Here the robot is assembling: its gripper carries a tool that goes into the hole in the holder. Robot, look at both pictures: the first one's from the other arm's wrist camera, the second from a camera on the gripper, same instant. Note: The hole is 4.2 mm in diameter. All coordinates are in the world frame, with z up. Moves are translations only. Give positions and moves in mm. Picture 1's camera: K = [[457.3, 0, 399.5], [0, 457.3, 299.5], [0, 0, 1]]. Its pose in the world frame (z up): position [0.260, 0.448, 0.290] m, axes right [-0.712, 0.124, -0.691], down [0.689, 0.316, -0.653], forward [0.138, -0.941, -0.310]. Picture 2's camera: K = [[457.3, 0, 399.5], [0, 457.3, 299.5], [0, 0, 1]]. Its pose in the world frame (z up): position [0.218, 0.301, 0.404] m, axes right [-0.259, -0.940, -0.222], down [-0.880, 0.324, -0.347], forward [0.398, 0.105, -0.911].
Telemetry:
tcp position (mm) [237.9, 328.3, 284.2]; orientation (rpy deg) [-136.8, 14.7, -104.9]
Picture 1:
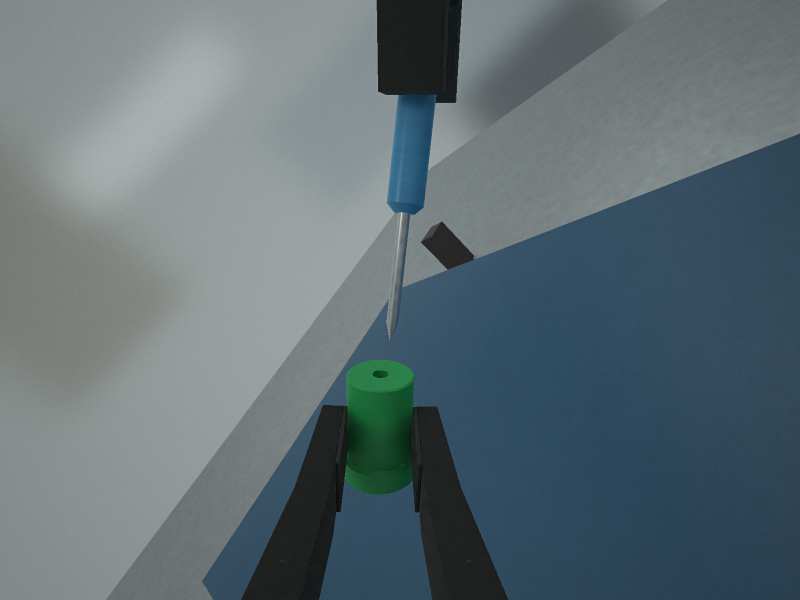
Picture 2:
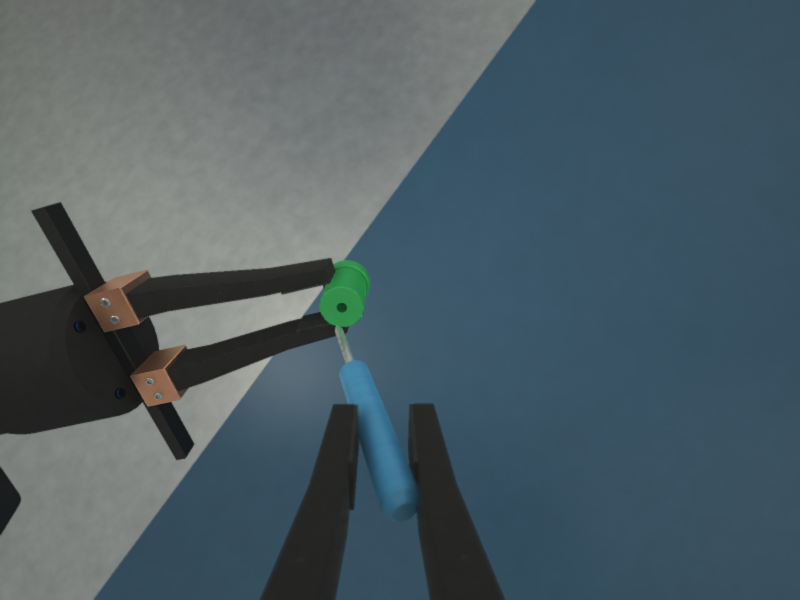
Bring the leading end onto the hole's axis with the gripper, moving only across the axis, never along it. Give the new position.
[239.4, 326.4, 285.8]
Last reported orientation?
[-136.8, 14.7, -104.9]
